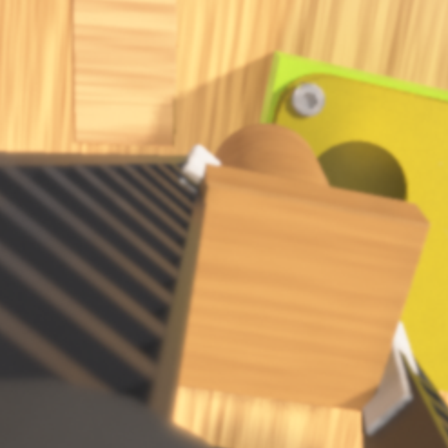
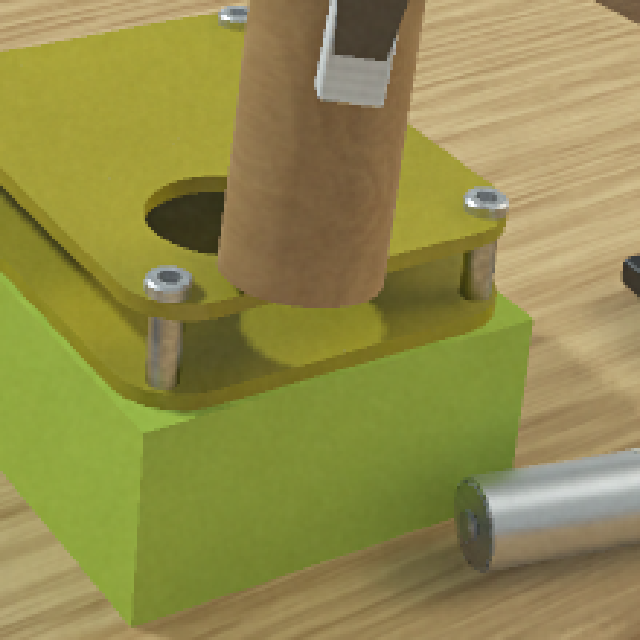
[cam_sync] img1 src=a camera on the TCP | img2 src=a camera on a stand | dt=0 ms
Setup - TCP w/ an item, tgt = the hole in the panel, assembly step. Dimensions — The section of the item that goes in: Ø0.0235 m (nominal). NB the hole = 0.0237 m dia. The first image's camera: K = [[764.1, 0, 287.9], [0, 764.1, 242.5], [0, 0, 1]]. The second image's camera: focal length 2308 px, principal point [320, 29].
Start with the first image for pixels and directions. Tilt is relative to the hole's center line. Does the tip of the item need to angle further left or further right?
Further right

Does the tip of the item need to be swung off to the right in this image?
Yes.

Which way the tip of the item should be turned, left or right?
It should be turned to the right.

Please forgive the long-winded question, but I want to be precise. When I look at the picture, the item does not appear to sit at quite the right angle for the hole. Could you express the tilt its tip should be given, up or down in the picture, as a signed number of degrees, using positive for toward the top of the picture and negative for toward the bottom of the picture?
-6°

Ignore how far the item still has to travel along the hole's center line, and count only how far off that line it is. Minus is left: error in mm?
-19.9 mm

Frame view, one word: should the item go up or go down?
down

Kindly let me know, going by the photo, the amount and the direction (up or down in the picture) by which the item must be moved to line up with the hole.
Down, 4.5 mm
